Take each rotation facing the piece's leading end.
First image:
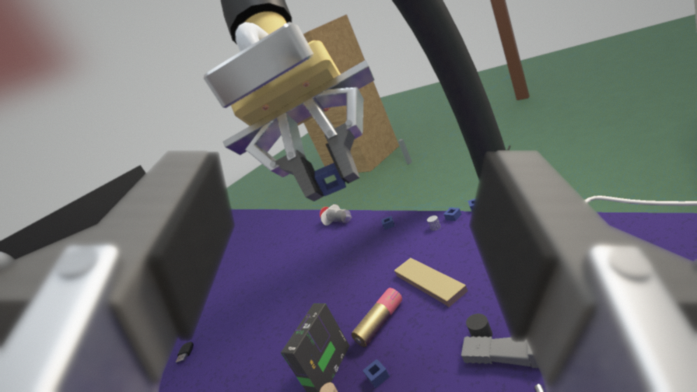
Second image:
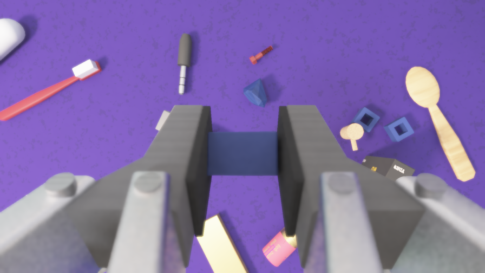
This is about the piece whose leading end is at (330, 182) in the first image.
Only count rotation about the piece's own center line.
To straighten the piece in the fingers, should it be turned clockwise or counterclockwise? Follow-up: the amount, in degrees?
Counterclockwise, 5°
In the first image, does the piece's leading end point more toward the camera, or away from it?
Toward
